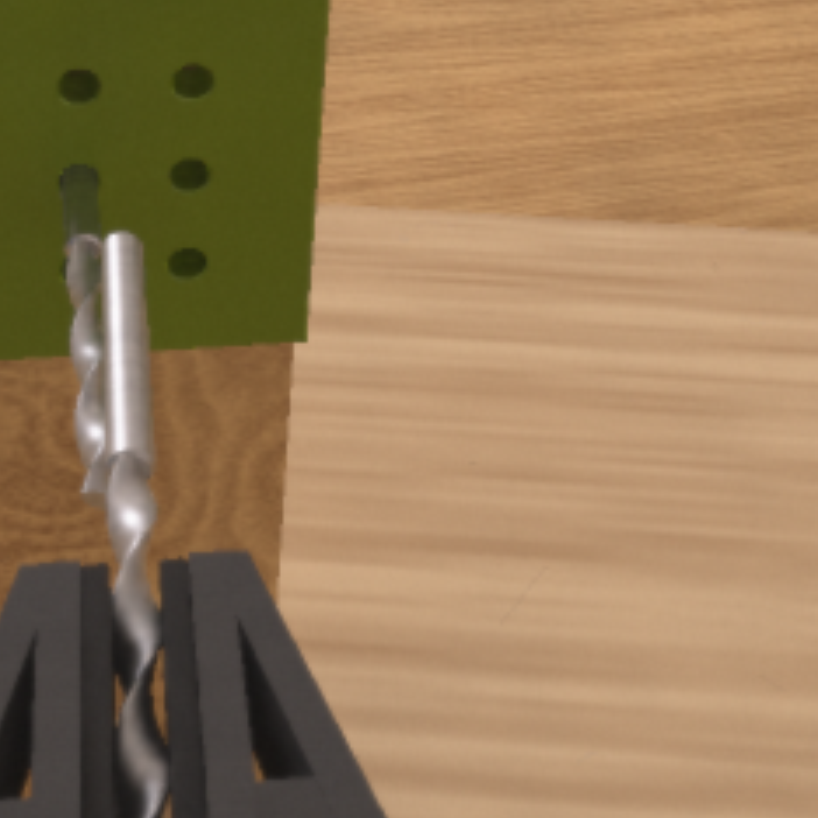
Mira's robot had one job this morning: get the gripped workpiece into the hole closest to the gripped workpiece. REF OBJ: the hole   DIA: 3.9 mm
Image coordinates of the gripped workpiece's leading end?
(121, 246)

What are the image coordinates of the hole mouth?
(78, 87)

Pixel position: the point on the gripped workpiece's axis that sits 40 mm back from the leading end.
(140, 719)

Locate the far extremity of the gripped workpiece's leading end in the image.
(123, 263)

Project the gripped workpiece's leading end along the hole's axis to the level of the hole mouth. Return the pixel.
(104, 86)
